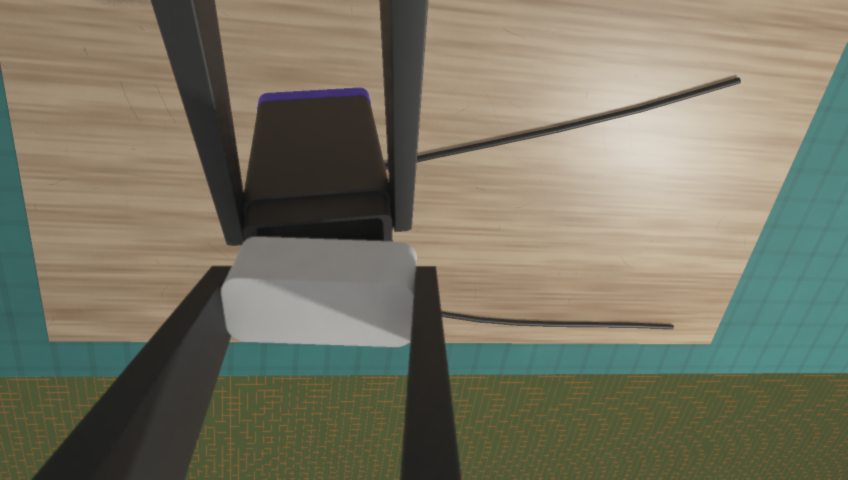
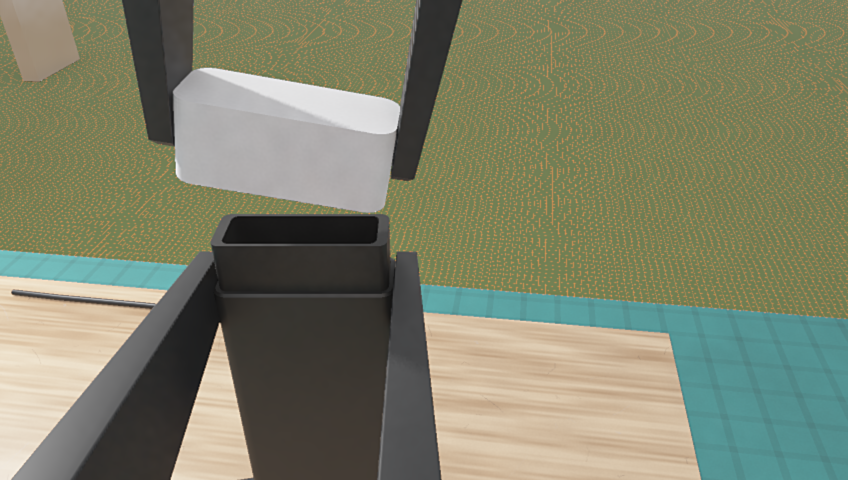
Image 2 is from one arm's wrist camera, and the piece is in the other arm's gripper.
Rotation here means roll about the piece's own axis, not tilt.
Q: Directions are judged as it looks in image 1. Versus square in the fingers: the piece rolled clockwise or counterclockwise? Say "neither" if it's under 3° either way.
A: neither

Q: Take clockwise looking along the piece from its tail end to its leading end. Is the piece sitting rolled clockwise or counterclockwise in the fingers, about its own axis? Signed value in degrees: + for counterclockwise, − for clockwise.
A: -2

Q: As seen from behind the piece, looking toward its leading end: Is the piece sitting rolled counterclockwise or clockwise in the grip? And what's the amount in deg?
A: 2° clockwise

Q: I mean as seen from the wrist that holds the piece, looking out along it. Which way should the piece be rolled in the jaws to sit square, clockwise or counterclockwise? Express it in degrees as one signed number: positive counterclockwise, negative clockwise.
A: 2
